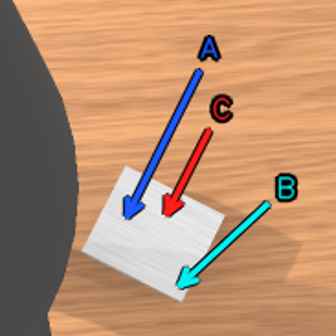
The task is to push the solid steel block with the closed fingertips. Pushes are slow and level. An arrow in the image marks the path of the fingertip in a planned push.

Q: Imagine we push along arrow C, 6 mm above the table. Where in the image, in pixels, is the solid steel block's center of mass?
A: (154, 236)

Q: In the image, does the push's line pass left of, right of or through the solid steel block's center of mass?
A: Through it

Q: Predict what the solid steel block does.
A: It slides along with almost no turn.
